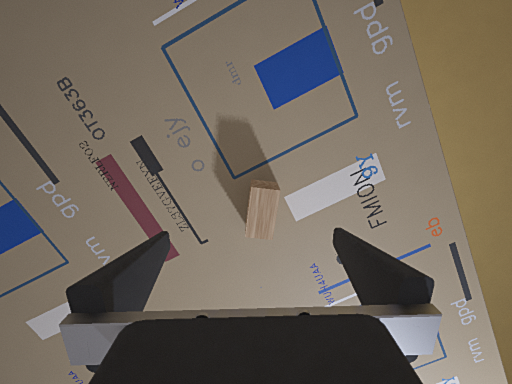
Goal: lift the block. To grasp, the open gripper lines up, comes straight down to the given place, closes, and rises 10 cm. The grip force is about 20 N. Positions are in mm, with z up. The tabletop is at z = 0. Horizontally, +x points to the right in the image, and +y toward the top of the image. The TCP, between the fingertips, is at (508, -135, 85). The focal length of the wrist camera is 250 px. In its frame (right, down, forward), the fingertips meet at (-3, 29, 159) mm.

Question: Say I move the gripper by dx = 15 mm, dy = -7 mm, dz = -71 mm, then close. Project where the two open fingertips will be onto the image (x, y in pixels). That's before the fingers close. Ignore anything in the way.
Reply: (210, 209) and (324, 207)

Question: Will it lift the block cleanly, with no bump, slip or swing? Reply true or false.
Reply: true

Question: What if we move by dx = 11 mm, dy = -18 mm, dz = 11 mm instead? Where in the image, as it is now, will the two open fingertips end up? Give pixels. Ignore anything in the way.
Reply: (184, 274) and (353, 270)

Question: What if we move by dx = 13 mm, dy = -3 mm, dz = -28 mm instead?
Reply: (199, 225) and (338, 222)

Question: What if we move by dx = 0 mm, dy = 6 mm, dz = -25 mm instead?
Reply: (179, 216) and (322, 213)

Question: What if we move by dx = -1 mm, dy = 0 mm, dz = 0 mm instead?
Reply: (168, 239) and (331, 236)

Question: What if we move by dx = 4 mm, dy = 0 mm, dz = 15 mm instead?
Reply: (168, 252) and (348, 248)

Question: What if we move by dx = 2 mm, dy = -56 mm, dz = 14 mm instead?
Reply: (175, 328) and (335, 323)

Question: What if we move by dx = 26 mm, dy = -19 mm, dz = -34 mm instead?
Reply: (218, 241) and (349, 238)
